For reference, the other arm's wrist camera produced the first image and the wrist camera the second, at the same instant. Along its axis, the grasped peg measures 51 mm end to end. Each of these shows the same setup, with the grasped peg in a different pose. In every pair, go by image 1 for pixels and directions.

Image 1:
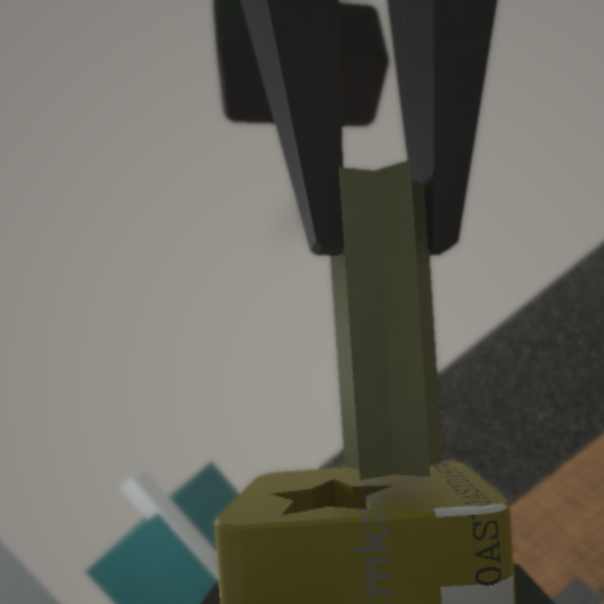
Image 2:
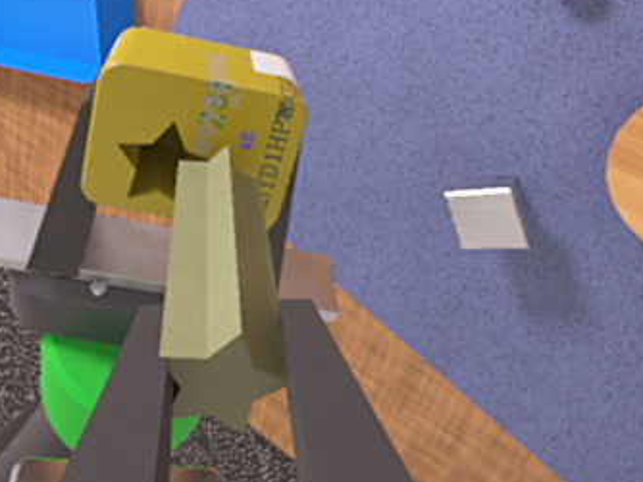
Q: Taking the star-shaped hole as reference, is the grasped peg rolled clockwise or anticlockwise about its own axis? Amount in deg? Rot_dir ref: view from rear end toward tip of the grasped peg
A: clockwise, 4 degrees

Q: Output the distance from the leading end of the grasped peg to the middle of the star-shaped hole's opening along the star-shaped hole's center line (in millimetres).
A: 4 mm

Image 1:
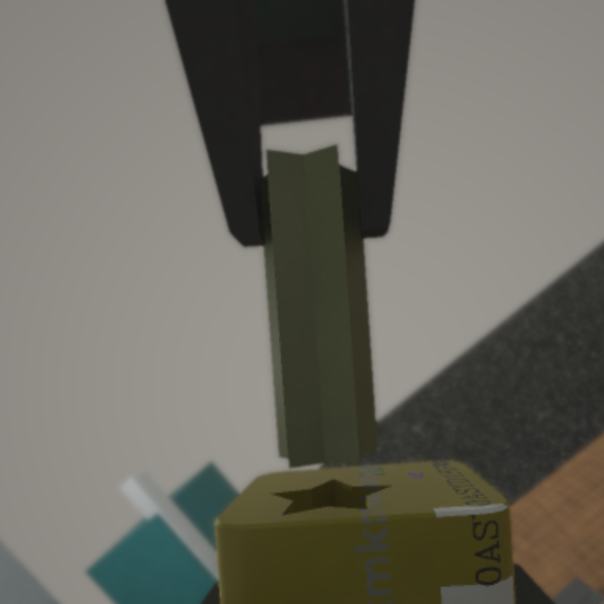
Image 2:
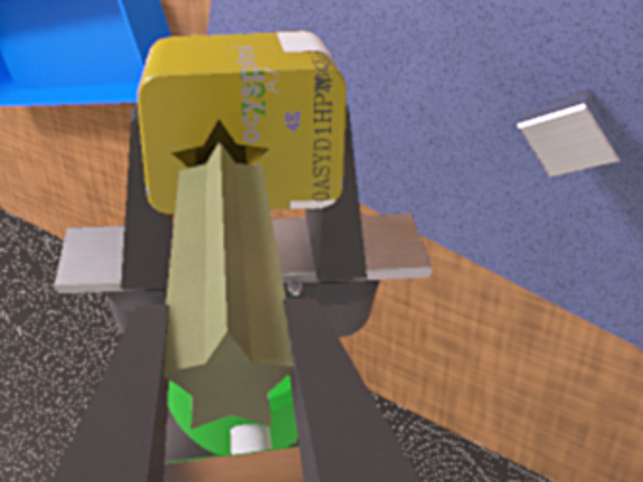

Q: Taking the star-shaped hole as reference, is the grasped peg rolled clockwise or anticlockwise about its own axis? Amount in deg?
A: 0 degrees

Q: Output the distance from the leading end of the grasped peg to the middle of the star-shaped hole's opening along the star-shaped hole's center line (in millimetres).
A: 7 mm

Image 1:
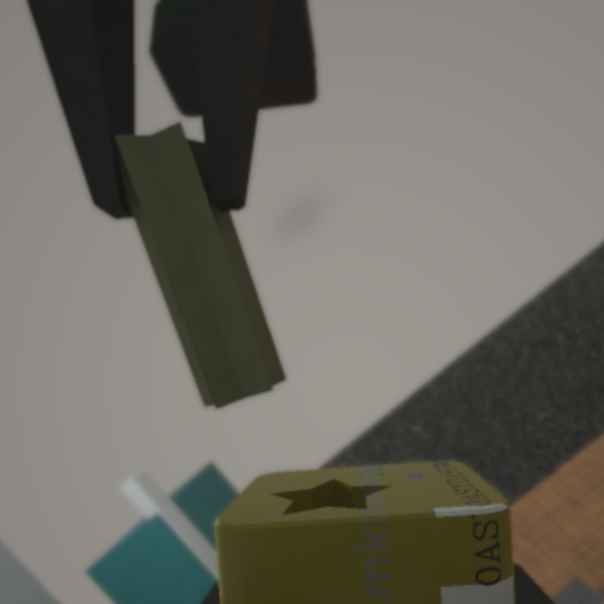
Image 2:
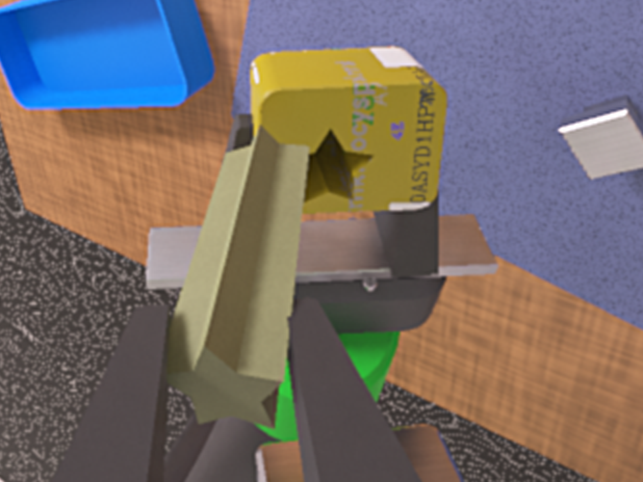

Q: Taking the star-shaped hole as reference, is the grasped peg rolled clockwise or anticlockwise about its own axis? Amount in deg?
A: anticlockwise, 12 degrees

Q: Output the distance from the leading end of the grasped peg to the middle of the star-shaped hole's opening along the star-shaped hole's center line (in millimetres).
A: 18 mm

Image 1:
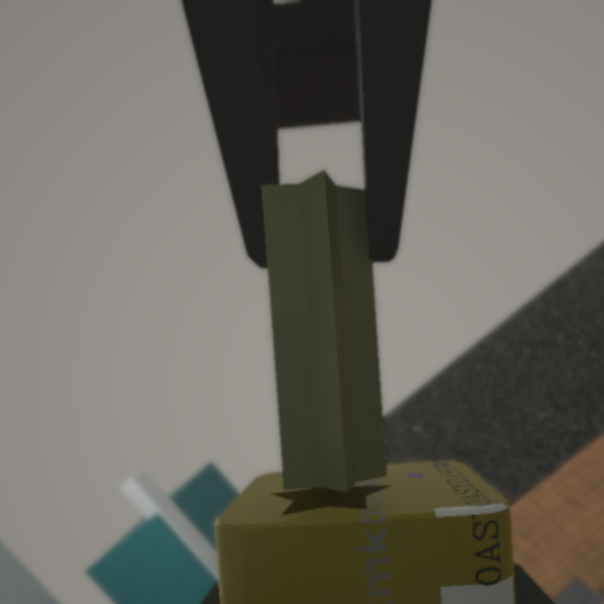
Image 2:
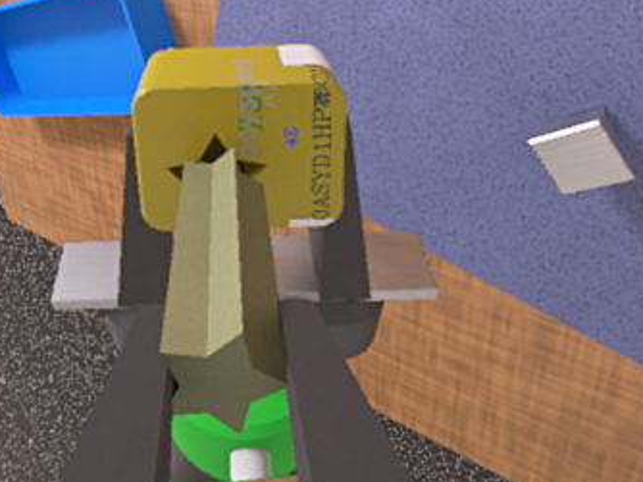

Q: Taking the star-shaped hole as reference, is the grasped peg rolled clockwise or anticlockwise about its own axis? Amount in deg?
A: clockwise, 20 degrees

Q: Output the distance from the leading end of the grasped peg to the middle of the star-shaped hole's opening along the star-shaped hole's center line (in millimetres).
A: 3 mm
